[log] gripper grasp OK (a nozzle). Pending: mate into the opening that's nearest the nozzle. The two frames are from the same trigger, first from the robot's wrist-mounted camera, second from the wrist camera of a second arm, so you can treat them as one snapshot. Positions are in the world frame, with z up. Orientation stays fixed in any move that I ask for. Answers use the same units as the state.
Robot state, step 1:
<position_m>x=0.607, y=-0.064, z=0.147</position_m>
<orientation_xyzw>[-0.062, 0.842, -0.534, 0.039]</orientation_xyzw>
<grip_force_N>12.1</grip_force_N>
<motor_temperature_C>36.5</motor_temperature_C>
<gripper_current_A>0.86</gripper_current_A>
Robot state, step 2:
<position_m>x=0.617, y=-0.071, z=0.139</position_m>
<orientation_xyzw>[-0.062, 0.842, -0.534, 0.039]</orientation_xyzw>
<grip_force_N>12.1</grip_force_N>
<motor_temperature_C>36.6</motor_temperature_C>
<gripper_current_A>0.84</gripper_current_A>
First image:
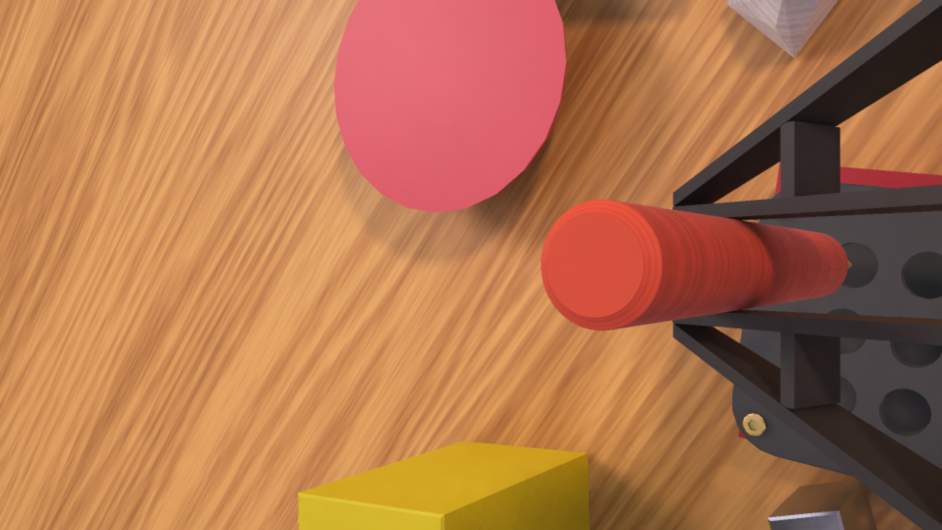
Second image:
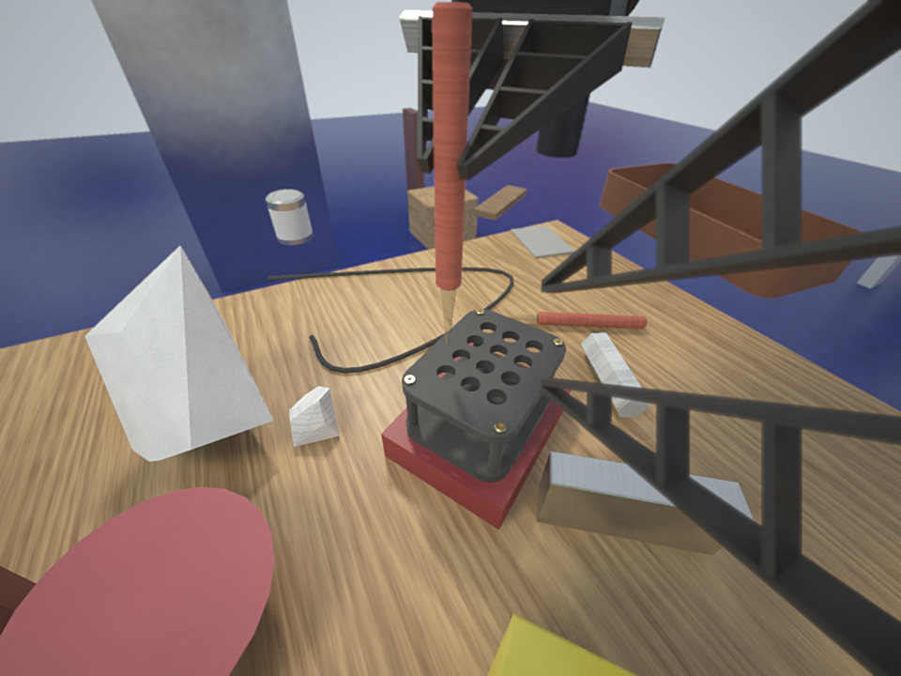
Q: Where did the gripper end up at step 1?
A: x=0.607, y=-0.064, z=0.147
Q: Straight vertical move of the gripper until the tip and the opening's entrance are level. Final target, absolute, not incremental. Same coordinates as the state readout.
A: x=0.617, y=-0.071, z=0.124
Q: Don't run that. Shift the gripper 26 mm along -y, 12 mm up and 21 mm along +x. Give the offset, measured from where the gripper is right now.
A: x=0.021, y=-0.026, z=0.012
